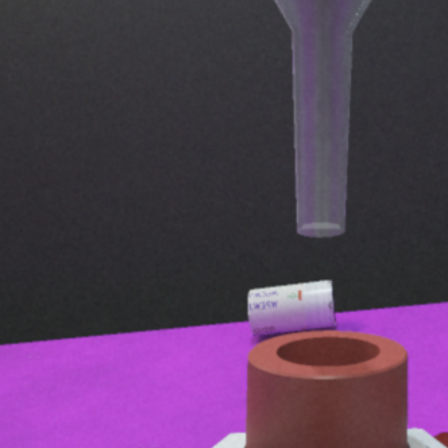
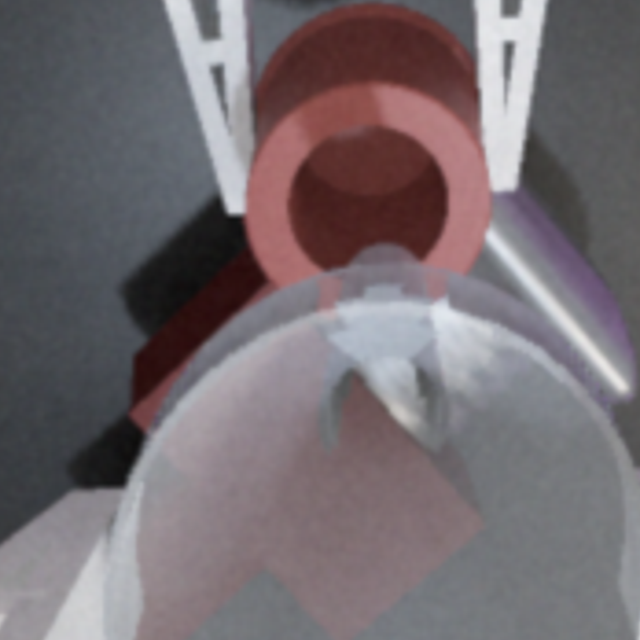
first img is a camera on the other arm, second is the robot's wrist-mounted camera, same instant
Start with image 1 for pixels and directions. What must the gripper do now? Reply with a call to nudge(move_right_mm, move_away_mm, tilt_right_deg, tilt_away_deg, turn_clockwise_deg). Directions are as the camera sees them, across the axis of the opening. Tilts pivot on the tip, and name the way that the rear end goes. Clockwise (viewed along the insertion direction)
nudge(1.9, 0.0, 0, 10, 0)
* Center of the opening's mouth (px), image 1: x=328, y=350
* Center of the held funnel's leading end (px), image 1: x=321, y=230
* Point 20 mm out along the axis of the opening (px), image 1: x=330, y=248
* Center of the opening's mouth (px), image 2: x=368, y=204
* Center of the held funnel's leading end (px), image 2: x=384, y=287
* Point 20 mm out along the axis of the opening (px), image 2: x=367, y=275
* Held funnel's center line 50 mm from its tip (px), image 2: x=383, y=461
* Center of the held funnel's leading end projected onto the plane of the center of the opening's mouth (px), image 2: x=383, y=202
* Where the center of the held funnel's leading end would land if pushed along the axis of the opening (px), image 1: x=319, y=350
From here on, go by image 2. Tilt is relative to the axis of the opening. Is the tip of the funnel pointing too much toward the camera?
No
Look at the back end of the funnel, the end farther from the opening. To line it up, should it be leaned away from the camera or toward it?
Away
